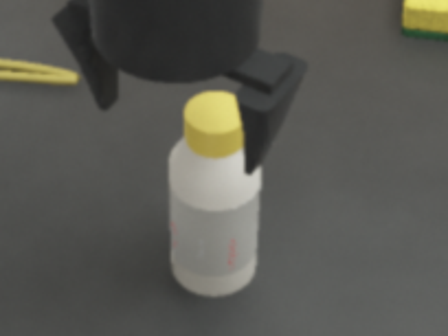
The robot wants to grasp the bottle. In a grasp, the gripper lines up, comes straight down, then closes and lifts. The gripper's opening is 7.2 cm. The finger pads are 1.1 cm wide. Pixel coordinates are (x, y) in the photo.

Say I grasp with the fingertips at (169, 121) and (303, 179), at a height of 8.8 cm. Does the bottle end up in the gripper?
Yes
